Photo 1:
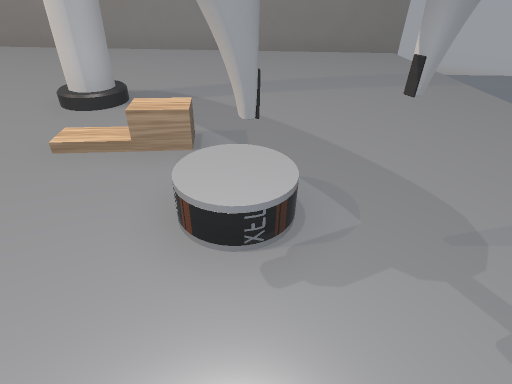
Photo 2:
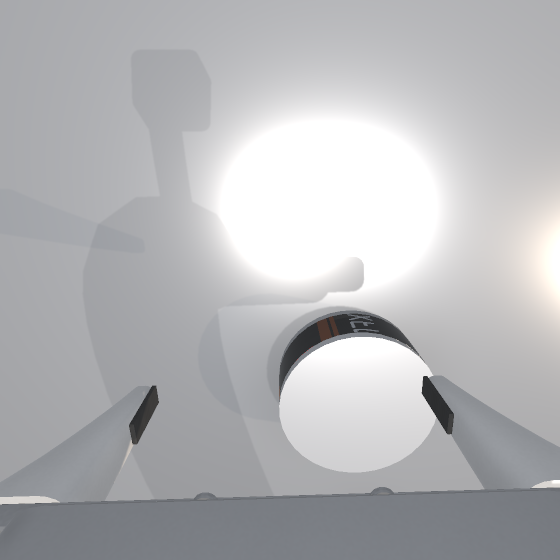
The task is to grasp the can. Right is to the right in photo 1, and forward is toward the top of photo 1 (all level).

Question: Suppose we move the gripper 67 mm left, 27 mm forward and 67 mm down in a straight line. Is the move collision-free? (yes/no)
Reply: no
